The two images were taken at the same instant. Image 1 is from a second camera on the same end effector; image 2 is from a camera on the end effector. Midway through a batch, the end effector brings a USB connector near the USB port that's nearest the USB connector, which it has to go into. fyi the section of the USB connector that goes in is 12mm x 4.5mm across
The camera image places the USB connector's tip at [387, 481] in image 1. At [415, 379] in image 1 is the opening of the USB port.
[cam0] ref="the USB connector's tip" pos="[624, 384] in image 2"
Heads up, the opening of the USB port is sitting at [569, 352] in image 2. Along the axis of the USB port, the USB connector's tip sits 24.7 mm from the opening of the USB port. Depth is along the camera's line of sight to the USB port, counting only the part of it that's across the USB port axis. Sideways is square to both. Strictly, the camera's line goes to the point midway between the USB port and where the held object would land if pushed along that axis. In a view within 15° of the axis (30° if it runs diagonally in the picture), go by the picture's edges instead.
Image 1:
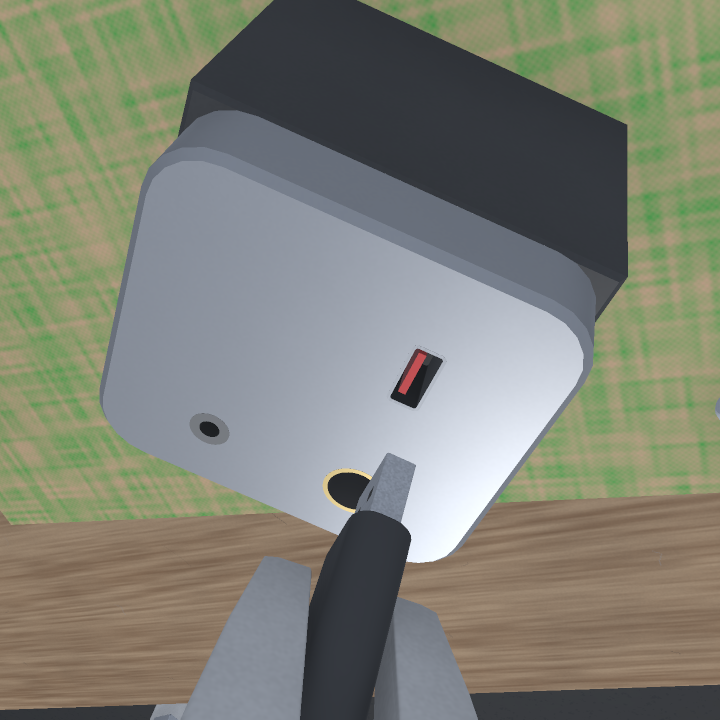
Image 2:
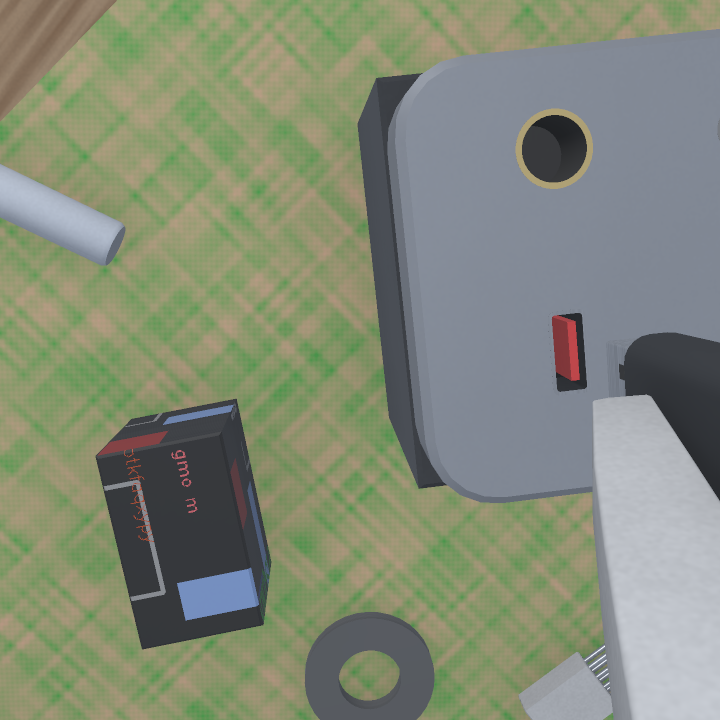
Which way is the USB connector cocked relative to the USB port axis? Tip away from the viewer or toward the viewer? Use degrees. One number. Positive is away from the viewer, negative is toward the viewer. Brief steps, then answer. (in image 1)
Tip at [387, 481]
30 mm back along its center line: [333, 664]
If it were straight, that would be at [334, 662]
The difference has a component of 2.7 px away from the viewer
At about 4.52 px/mm, that's 2.7 / 4.52 = 0.6 mm
Its tail end leans asin(0.6 / 30) = 1° that way, so its tip points toward the viewer
Answer: -1
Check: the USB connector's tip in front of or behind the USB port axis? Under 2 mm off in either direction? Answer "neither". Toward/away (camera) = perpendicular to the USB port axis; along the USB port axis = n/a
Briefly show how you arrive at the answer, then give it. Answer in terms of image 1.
Image 1: tip at [387, 481], USB port at [415, 379]
Image 2: tip at [624, 384], USB port at [569, 352]
Let g be the gap along the axis, d the offset away from image 1's camera, and s the offset to the right in image 1
s ≈ 0.2 mm
In image 1 it looks 15.4 mm out along the axis: 0.65 g + 0.76 d = 15.4
In image 2 it looks 8.2 mm out along the axis: 0.32 g - 0.62 d - 0.72 s = 8.2
Solving: g = 24.6 mm, d = -0.8 mm
Answer: neither
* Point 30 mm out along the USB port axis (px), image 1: [377, 512]
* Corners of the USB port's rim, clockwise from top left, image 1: [416, 347], [444, 359], [415, 409], [389, 397]
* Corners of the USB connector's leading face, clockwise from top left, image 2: [605, 340], [638, 337], [643, 426], [610, 430]
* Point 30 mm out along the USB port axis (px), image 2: [639, 384]
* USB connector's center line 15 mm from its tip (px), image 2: [670, 403]
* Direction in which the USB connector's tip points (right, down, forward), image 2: [-0.05, -0.13, 0.99]
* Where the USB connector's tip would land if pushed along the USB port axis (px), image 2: [569, 357]
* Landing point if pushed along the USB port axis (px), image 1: [417, 375]
